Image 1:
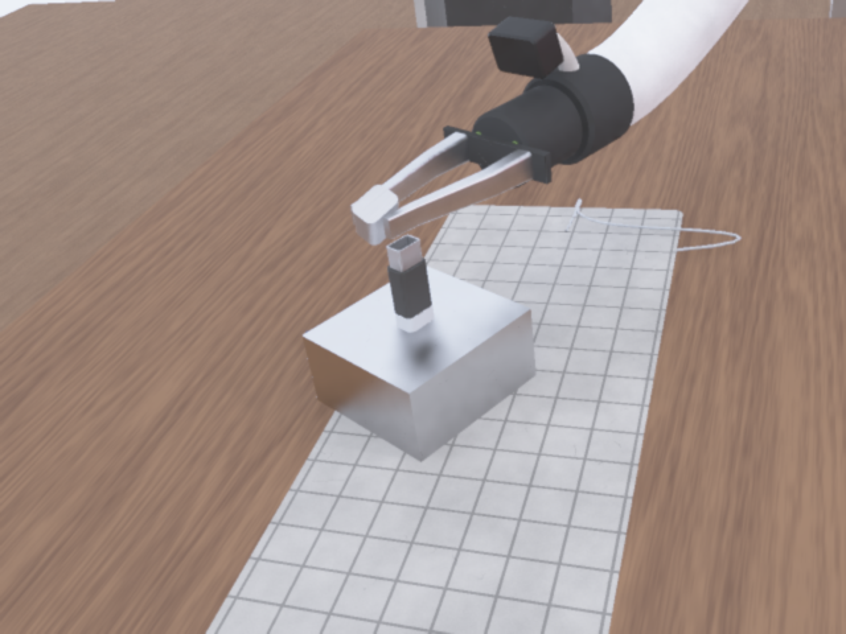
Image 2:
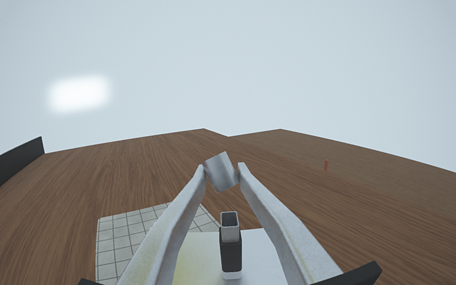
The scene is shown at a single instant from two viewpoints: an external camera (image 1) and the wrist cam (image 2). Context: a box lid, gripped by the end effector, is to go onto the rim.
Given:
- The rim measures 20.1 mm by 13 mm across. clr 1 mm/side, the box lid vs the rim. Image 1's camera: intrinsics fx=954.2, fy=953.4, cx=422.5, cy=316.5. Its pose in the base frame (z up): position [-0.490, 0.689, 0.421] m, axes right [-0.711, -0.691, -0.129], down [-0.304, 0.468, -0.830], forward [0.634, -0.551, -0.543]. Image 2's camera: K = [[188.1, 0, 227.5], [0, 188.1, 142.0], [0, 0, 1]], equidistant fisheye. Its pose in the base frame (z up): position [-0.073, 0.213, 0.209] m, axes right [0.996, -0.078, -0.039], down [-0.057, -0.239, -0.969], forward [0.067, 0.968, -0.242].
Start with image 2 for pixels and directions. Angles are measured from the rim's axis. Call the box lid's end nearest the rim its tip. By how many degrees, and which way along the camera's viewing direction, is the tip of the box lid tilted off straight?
18° toward the camera
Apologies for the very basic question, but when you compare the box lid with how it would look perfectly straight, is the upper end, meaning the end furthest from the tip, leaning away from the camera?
Yes
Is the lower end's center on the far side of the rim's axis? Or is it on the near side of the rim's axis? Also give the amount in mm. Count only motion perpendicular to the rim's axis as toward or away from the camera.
17.1 mm to the far side
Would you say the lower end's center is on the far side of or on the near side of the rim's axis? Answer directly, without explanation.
far side
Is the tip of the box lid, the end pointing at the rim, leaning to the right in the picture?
Yes
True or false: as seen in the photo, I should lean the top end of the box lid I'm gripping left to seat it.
False
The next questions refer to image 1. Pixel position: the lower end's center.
[378, 226]
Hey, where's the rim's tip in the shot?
[403, 243]
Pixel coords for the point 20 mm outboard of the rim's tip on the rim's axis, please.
[398, 216]
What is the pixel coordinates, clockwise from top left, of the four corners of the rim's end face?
[385, 246], [407, 234], [420, 239], [398, 252]
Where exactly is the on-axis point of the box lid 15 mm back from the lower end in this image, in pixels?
[376, 213]
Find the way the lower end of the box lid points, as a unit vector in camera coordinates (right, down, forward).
[0.05, 0.47, 0.88]
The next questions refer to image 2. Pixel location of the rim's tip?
[229, 219]
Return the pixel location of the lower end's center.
[228, 185]
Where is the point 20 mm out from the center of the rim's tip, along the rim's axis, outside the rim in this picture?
[228, 196]
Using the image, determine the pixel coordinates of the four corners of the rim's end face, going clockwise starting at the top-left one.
[220, 212], [236, 211], [239, 226], [220, 227]
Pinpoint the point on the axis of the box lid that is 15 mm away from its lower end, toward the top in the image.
[219, 168]
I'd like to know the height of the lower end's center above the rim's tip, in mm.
20.2
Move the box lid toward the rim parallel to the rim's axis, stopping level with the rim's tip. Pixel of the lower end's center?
[229, 206]
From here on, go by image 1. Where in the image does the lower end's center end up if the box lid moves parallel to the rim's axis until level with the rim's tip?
[383, 253]
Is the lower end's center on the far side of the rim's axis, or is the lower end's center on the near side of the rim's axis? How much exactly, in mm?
9.9 mm to the near side
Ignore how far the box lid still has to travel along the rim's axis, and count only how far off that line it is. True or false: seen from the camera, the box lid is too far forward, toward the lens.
True
